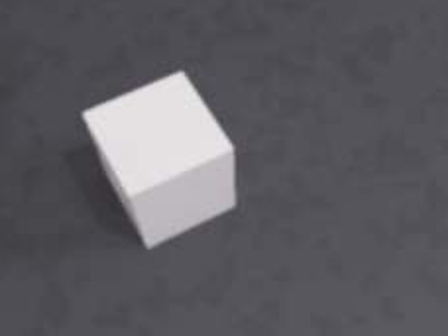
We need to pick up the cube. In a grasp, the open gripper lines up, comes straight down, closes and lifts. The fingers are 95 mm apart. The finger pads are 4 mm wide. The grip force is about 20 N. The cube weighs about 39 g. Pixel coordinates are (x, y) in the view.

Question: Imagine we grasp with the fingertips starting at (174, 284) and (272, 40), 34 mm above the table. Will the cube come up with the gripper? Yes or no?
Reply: No
